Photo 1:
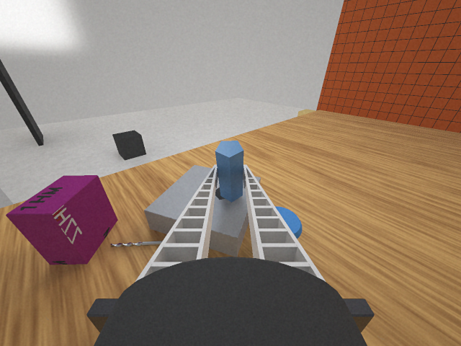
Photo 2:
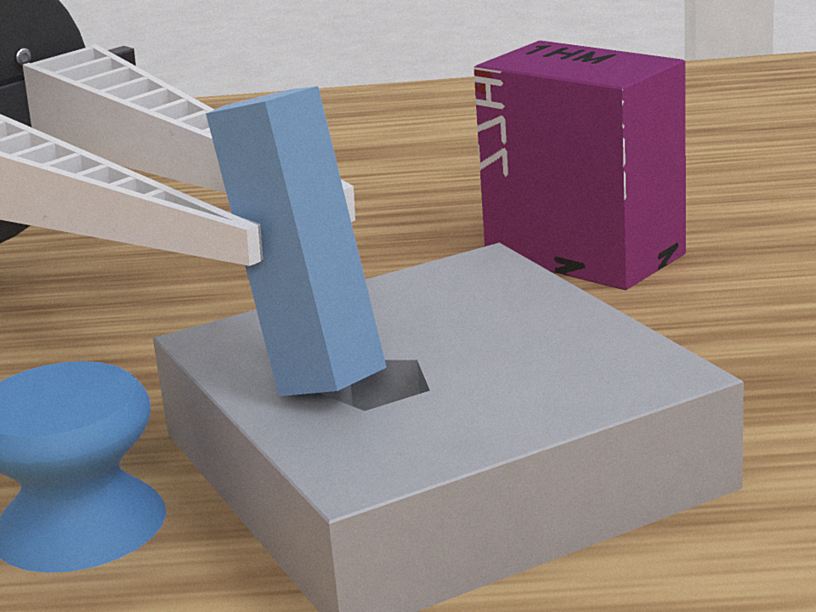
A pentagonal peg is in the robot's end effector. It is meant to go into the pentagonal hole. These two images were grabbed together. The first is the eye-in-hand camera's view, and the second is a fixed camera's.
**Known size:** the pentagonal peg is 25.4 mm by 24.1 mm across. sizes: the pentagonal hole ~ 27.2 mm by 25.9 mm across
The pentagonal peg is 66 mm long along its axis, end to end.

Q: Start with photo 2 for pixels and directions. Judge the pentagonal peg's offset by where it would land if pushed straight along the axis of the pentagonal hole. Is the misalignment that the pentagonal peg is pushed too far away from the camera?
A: No

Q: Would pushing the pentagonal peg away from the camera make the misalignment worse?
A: No

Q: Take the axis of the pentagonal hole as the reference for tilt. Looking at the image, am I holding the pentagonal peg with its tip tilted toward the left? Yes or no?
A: No

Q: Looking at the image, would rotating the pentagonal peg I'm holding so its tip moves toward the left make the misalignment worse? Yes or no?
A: No

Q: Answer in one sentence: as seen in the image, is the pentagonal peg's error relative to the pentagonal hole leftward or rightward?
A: Its error is leftward.

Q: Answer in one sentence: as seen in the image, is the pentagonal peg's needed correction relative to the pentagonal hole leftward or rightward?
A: Its needed correction is rightward.

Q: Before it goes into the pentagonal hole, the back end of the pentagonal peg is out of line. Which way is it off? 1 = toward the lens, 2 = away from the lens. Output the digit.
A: 2

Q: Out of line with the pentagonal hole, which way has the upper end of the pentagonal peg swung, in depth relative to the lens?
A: Away from the lens

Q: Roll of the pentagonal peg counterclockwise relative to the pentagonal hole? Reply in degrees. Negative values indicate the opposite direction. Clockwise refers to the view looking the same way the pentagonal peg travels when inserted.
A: 19
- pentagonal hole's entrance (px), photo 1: [224, 192]
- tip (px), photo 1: [231, 192]
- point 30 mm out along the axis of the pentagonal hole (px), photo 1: [223, 171]
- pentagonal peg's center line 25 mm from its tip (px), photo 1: [230, 178]
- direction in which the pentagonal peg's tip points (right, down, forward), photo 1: [0.04, 0.70, 0.71]
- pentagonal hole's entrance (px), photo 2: [374, 382]
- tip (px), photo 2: [330, 377]
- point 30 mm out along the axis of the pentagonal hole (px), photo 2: [363, 263]
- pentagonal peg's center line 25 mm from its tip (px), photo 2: [304, 274]
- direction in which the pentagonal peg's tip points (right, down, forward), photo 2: [0.23, 0.95, 0.20]
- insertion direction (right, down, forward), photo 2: [0.08, 0.91, 0.40]
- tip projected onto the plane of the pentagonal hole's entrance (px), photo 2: [332, 391]
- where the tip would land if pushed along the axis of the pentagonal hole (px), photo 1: [231, 195]

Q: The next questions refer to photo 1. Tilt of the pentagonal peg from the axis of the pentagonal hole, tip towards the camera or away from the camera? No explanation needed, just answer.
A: away
